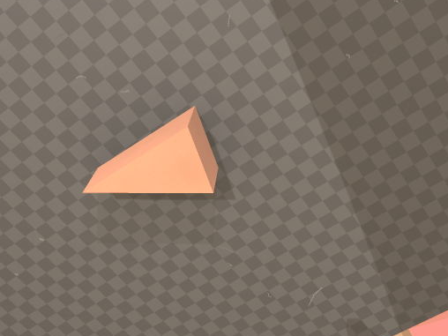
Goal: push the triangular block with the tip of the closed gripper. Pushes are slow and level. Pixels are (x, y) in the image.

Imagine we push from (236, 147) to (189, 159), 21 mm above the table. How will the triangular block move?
It slides along with almost no turn.
